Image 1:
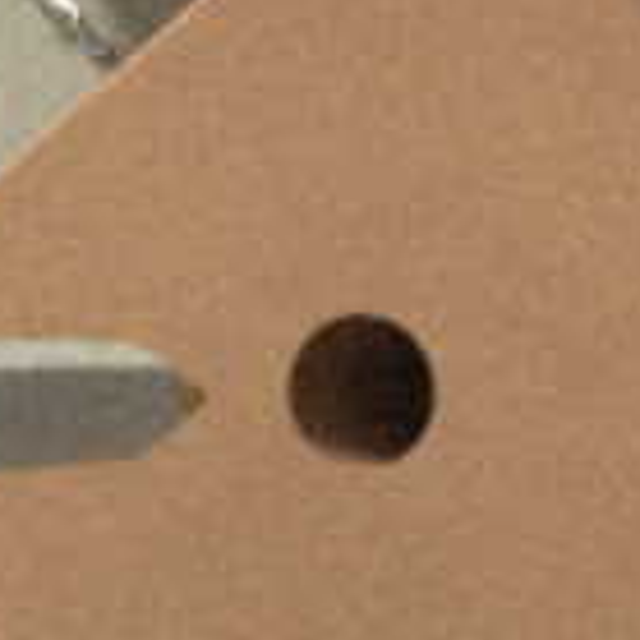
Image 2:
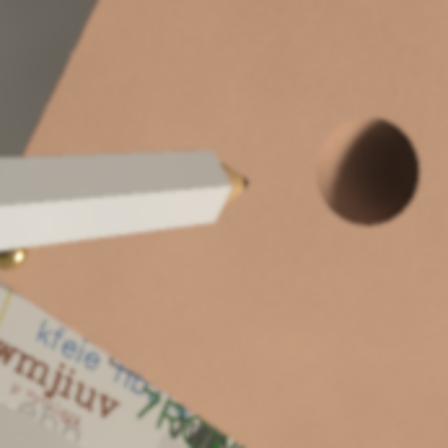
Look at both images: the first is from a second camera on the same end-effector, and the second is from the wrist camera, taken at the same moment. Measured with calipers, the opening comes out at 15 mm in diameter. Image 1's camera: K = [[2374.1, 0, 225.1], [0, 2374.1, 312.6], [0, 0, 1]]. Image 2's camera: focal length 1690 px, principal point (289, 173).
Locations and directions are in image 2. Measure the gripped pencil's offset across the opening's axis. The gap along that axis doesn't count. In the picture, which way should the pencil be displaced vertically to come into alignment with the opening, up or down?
Up

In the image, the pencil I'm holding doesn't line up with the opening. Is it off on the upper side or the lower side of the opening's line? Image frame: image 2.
lower
